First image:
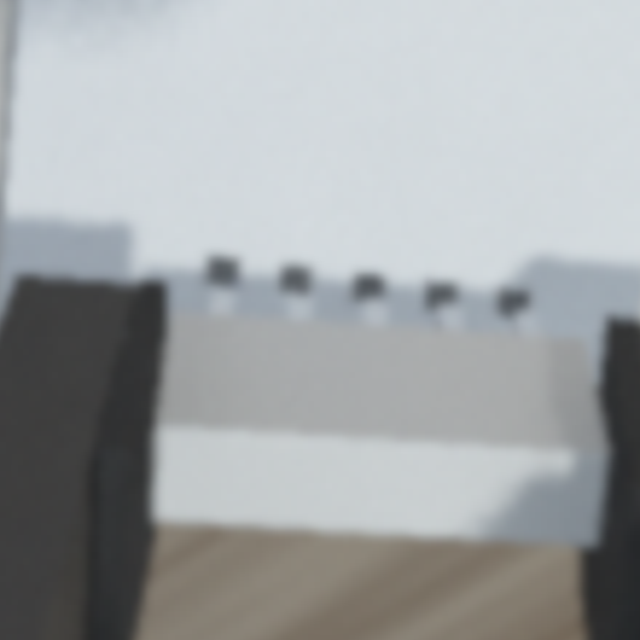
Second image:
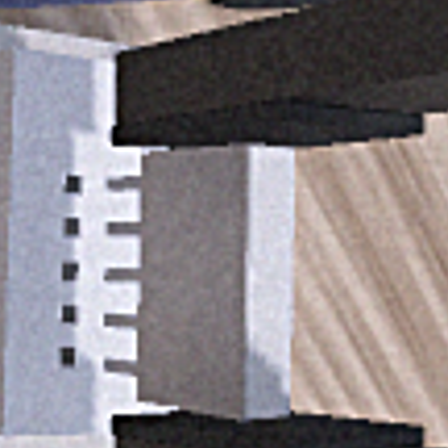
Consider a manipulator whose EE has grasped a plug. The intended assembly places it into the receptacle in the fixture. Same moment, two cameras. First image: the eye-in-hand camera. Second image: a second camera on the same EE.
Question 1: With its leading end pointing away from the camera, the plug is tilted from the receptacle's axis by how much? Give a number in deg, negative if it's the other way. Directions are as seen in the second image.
2

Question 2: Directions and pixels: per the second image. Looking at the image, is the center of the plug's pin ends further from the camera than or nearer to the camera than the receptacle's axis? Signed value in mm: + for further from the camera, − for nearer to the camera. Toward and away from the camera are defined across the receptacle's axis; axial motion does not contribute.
1

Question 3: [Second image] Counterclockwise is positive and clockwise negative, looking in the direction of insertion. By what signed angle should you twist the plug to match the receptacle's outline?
-2°

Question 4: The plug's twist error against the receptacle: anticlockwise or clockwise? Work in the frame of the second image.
The twist error is anticlockwise.
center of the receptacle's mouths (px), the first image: x=368, y=289
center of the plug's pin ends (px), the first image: x=374, y=311
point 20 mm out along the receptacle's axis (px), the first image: x=361, y=394
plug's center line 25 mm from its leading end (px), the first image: x=379, y=466
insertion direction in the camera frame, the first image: [-0.03, -0.35, 0.94]
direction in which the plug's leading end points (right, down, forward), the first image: [-0.06, -0.38, 0.92]
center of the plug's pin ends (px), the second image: x=110, y=274
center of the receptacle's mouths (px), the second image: x=71, y=270
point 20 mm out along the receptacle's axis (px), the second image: x=177, y=269
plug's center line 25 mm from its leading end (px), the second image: x=250, y=281
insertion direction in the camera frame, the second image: [-0.58, 0.00, 0.82]
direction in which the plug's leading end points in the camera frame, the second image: [-0.55, -0.03, 0.83]
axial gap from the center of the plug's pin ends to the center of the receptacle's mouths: 7 mm
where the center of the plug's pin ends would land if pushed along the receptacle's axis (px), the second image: x=77, y=274
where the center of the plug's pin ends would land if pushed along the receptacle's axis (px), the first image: x=376, y=278

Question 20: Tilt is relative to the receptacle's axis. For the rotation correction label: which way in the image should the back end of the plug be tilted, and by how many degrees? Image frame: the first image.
Left, 2°

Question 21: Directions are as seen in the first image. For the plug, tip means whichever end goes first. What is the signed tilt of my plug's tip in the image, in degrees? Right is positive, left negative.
-2°
